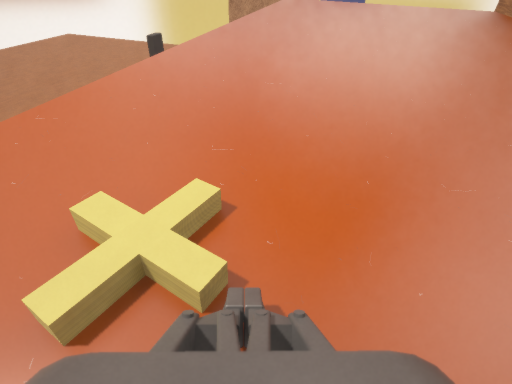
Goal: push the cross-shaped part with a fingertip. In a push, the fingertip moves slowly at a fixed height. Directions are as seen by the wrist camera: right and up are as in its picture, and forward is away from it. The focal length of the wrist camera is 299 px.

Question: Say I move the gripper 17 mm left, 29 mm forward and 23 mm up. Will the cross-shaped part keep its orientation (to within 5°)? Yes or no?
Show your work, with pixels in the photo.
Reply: The push goes from (244, 305) to (218, 250).
In the photo, it goes mostly up.
The center of mass is at (144, 243).
The push's line passes right of the center of mass.
Pushing up, right of the center of mass, turns it counterclockwise.
Answer: No

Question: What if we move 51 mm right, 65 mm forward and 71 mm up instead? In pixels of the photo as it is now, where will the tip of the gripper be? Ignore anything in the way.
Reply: (317, 174)

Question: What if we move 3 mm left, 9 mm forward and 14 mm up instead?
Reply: (238, 273)

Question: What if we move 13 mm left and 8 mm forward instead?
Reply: (220, 300)
